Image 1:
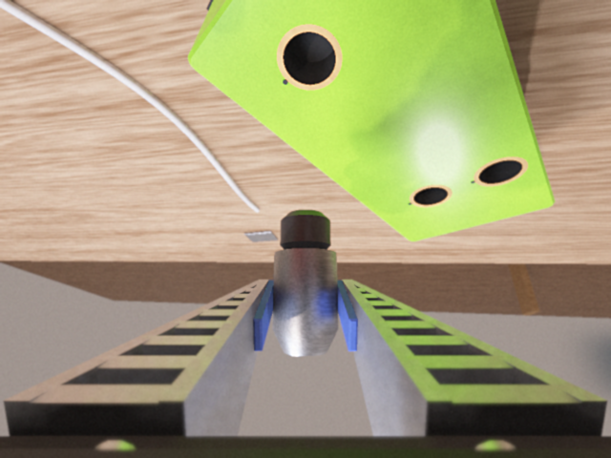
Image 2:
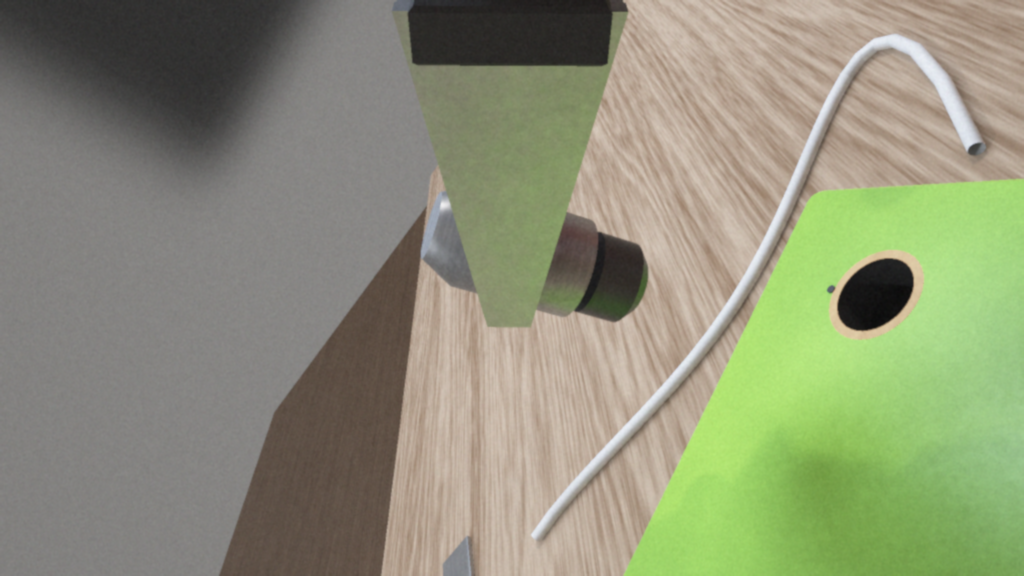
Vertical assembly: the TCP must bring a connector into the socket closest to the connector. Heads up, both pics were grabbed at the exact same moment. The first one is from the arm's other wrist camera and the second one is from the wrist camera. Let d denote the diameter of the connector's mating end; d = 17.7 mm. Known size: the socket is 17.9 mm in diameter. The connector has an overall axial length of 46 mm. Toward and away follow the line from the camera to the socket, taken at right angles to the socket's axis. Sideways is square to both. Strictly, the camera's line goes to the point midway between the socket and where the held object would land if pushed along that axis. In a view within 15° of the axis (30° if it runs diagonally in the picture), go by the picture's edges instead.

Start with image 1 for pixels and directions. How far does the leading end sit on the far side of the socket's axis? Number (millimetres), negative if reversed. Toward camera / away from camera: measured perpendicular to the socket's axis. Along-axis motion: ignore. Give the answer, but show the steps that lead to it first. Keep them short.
Image 1: leading end at [305, 214], socket at [309, 60]
Image 2: leading end at [634, 285], socket at [874, 294]
Let g be the gap along the axis, d the offset away from image 1's camera, and s the offset to the right in image 1
s ≈ 3.8 mm
In image 1 it looks 46.8 mm out along the axis: 0.52 g + 0.86 d - 0.03 s = 46.8
In image 2 it looks 36.3 mm out along the axis: 0.73 g + 0.26 d - 0.63 s = 36.3
Solving: g = 42.8 mm, d = 28.7 mm
Answer: 28.7
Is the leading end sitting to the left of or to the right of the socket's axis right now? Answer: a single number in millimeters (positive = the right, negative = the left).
3.8
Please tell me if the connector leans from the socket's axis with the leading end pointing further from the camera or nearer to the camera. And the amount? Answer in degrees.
Nearer, 14°
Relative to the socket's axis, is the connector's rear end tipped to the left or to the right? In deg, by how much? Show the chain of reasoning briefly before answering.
Leading end at [305, 214]
30 mm back along its center line: [305, 301]
If it were straight, that would be at [298, 298]
The difference has a component of 8.3 px to the right
At about 3.13 px/mm, that's 8.3 / 3.13 = 2.7 mm
Its rear end leans asin(2.7 / 30) = 5° that way, so its leading end points to the left
Answer: Right, 5°
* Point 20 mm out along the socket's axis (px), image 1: [304, 100]
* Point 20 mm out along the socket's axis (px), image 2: [812, 248]
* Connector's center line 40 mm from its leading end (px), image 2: [457, 233]
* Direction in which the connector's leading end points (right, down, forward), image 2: [0.93, 0.27, 0.25]
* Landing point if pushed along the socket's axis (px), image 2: [767, 371]
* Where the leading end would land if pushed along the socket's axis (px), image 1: [312, 129]
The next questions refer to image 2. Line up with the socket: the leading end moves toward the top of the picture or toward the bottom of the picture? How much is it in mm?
Up, 27.4 mm
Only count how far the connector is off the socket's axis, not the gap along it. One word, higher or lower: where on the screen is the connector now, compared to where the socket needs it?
lower
